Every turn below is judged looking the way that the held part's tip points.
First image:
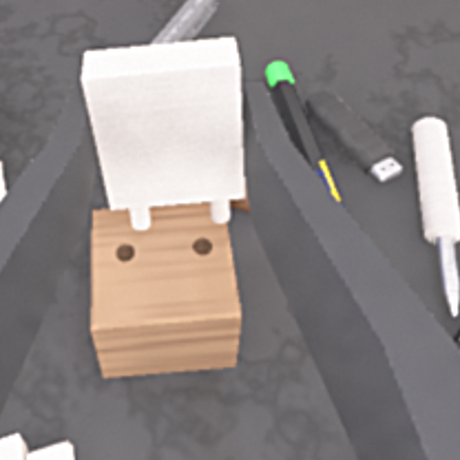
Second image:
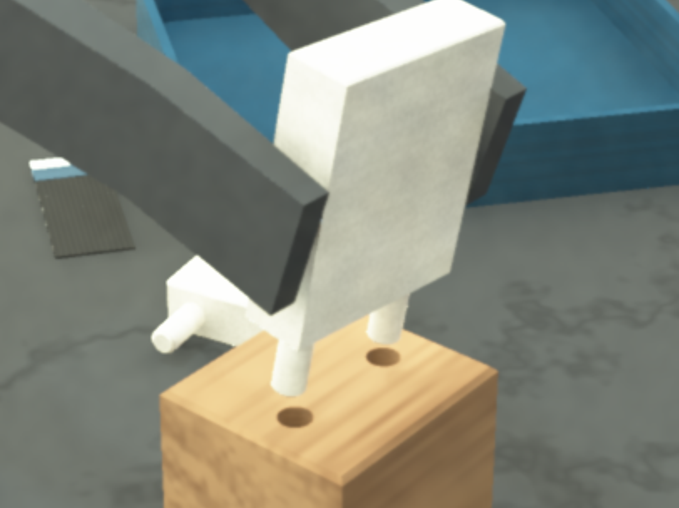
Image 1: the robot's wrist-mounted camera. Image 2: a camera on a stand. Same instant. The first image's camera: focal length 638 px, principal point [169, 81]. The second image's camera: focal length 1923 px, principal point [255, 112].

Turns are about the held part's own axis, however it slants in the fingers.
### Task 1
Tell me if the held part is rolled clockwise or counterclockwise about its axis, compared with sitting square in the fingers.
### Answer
counterclockwise

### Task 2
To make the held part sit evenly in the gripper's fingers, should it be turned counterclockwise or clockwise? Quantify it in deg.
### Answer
2° clockwise
